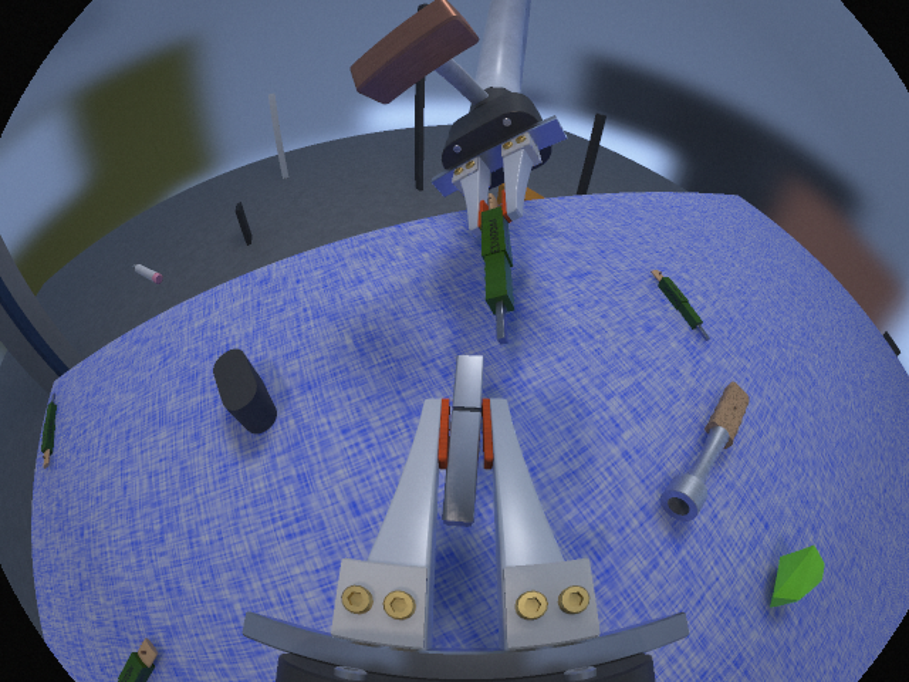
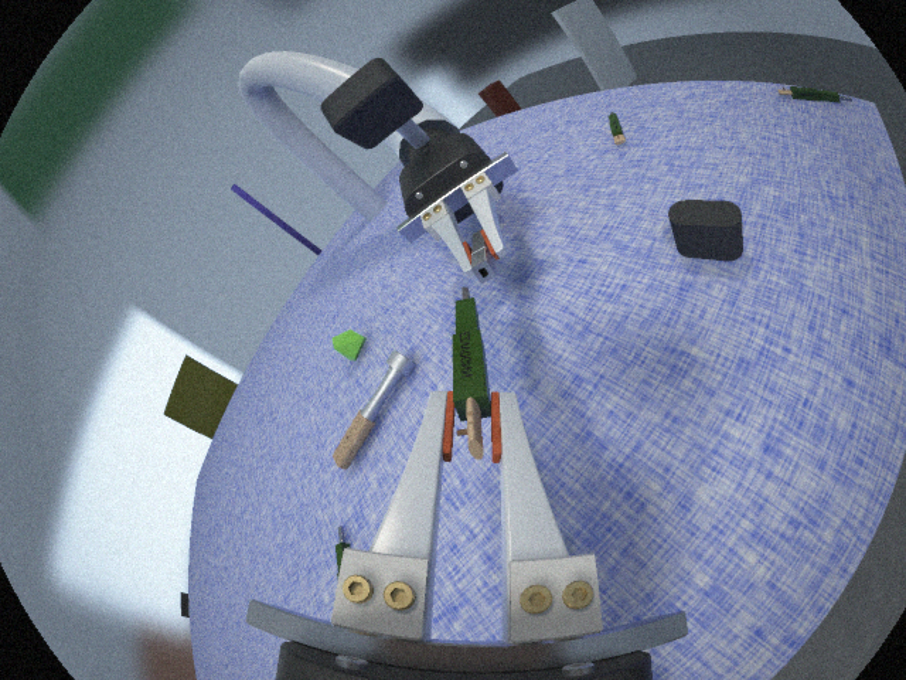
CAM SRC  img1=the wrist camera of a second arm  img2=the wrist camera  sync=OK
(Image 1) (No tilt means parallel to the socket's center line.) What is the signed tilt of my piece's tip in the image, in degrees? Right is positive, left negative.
3°
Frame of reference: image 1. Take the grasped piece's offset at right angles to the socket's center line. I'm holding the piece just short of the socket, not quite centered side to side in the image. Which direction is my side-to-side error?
Rightward.
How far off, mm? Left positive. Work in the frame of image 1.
-9.4 mm
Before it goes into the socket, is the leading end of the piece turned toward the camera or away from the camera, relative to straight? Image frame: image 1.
toward
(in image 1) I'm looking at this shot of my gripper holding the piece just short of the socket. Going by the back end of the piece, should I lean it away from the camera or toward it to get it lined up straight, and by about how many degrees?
Toward the camera, 2°
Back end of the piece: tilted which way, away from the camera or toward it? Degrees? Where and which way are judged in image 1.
Away from the camera, 2°
